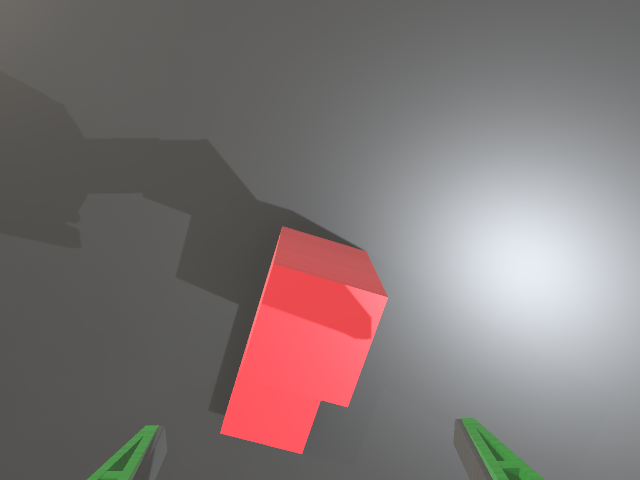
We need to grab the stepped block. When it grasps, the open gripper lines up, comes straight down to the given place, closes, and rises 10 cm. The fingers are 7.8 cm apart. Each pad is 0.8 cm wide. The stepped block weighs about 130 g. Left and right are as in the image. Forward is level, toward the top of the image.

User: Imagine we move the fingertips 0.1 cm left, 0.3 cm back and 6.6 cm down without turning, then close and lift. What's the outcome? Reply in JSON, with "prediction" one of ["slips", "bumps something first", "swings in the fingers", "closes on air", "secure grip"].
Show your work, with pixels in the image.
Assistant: Open fingertips: [210, 340] and [401, 336]
Their height above the table: 3.6 cm
Way in: clear.
The fingers overlap it by 2.6 cm from their tips.
Width at the pads: 4.4 cm
Once gripped, the pads press on it about 10° from head-on.
Weight: about 130 g
Center of mass: [302, 326], 0.2 cm horizontally from the middle of where it's gripped
The pads can hold that.
Answer: {"prediction": "secure grip"}

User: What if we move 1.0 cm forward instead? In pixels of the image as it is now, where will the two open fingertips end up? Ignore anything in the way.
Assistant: [162, 404] and [454, 397]

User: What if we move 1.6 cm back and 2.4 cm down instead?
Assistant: [191, 435] and [428, 429]
